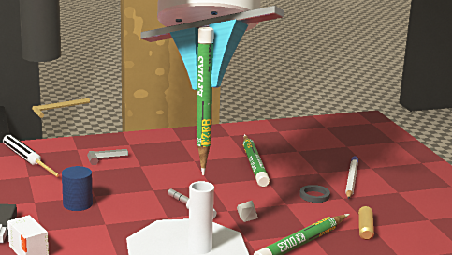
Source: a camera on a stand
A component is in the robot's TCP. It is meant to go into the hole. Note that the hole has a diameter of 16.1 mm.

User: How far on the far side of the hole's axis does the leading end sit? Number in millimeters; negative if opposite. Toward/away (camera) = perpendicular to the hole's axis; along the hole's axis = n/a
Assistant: 5
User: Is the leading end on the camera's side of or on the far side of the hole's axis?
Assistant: Far side
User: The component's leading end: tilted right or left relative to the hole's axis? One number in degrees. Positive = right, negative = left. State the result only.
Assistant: 0.4
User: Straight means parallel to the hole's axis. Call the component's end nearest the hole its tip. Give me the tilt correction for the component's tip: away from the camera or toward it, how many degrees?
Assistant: Away from the camera, 7.5°
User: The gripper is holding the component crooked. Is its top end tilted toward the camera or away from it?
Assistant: away
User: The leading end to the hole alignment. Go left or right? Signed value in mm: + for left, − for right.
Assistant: 1
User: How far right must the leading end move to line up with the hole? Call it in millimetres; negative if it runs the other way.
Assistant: -1
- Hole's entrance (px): (201, 186)
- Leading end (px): (203, 175)
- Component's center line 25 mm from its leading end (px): (203, 144)
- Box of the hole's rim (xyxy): [191, 182, 212, 190]
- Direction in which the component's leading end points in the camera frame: [0.00, 0.97, 0.26]
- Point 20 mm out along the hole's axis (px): (202, 163)
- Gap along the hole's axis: 7 mm
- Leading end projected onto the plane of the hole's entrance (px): (203, 183)
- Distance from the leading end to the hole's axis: 5 mm
